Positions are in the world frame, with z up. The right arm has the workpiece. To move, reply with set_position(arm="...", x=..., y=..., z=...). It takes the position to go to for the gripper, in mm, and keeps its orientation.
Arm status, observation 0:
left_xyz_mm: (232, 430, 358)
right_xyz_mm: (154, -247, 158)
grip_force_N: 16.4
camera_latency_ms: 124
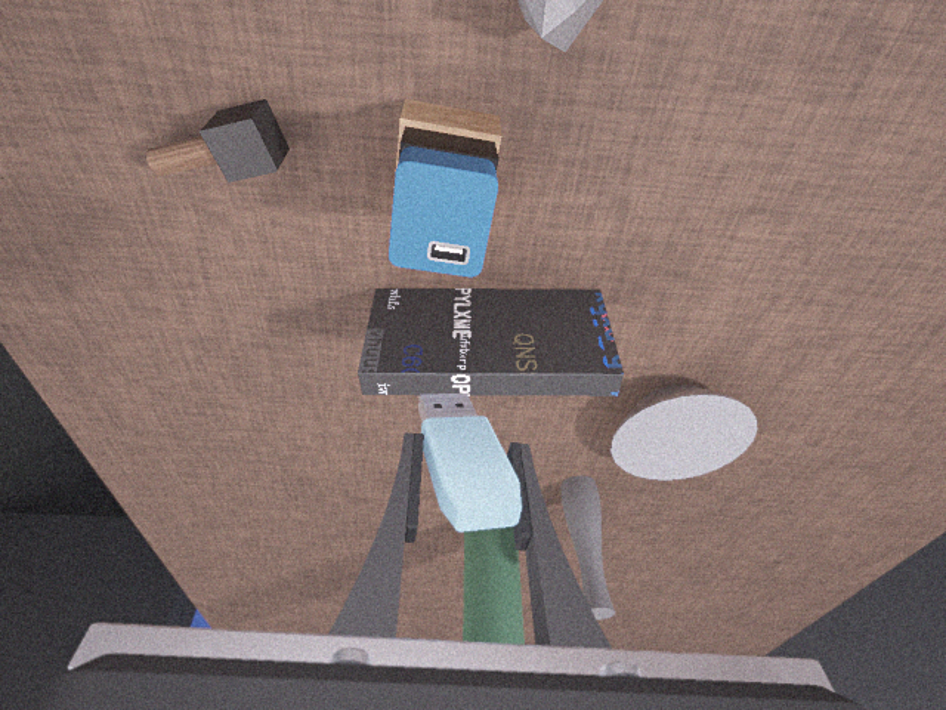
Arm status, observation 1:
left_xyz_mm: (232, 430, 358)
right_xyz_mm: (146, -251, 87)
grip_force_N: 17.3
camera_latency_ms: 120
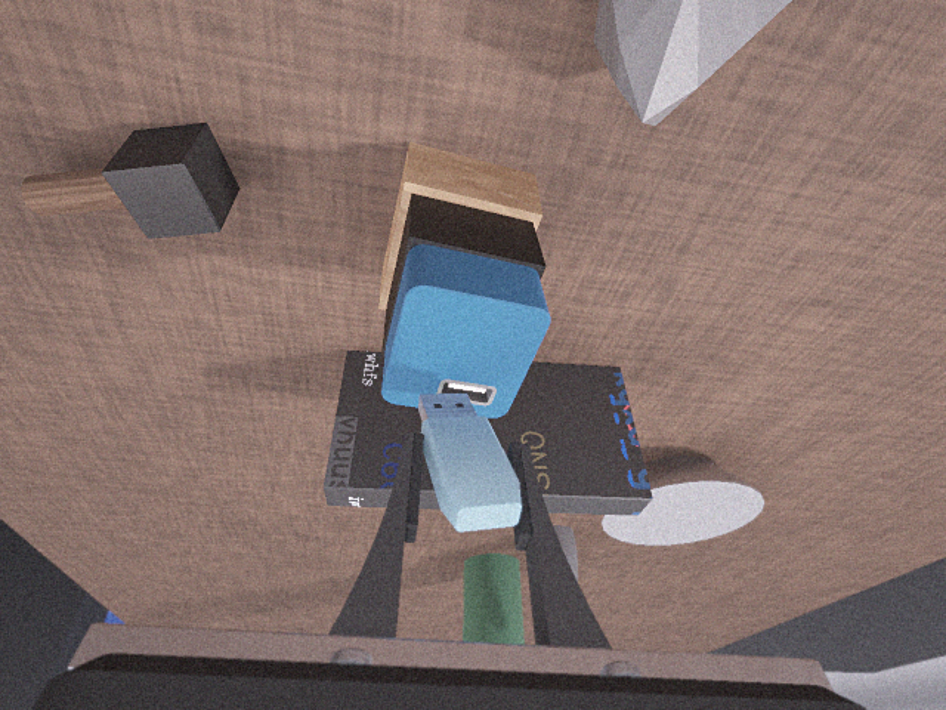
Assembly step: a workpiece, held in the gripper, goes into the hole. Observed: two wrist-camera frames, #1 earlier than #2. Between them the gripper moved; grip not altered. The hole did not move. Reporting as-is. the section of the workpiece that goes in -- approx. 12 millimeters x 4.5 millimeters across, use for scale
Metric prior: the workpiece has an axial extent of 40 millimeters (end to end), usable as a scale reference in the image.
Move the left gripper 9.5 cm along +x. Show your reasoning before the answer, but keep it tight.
Now at (232, 430, 358)
Move by (95, 0, 0)
x: 232 + 95 = 327
y: 430 + 0 = 430
z: 358 + 0 = 358
Answer: set_position(arm="left", x=327, y=430, z=358)
